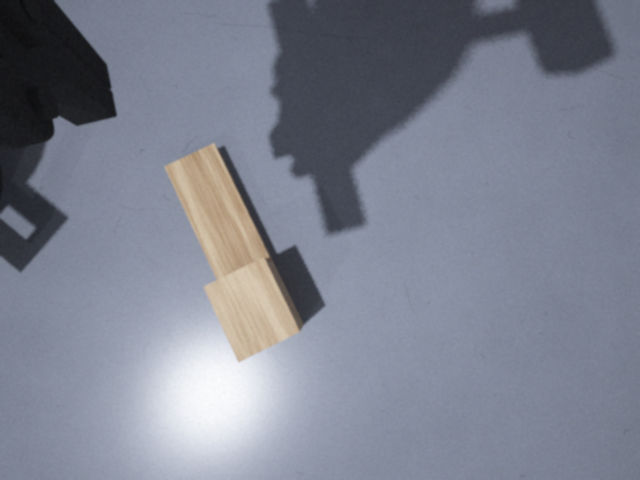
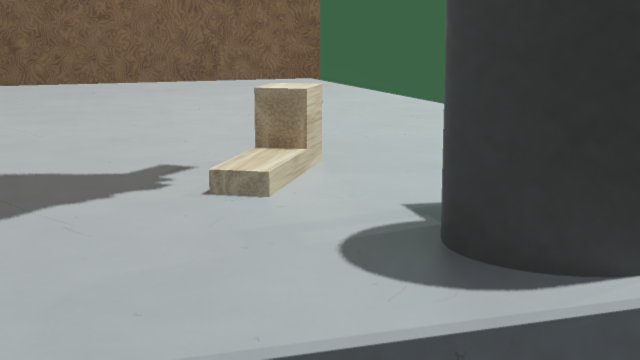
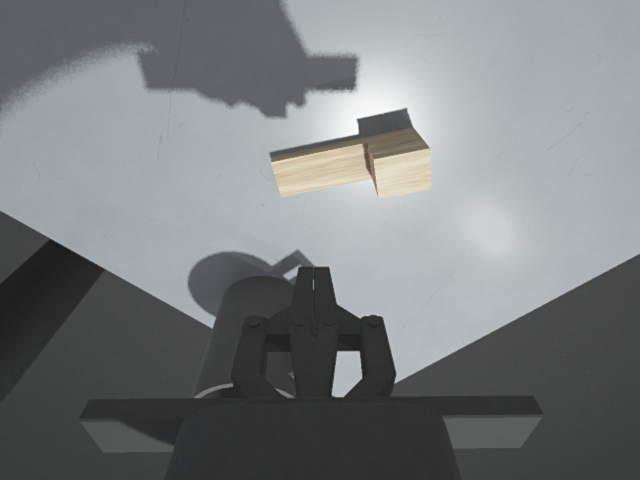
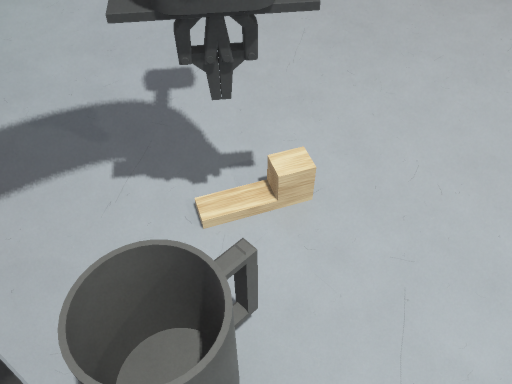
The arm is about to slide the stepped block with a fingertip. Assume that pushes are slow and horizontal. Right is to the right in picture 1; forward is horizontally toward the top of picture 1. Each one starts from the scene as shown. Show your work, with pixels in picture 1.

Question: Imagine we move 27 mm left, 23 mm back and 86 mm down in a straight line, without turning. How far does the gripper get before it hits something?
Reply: Path of the gripper's tip: [91, 94] to [134, 246]
Height above the table: 118 mm to 32 mm
Nothing is in the way.
Answer: All the way

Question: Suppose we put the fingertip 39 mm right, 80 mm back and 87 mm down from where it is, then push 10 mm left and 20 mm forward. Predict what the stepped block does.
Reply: Center of mass: [244, 273]
Path: [292, 388] to [268, 338]
The line of the push goes through the center of mass.
That leaves almost no lever to turn it.
Answer: It slides along with almost no turn.

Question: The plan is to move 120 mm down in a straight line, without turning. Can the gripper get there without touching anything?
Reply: Path of the gripper's tip: [91, 94] to [219, 208]
Height above the table: 118 mm to -2 mm
After 108 mm, a finger hits the stepped block at [226, 212].
Answer: No.
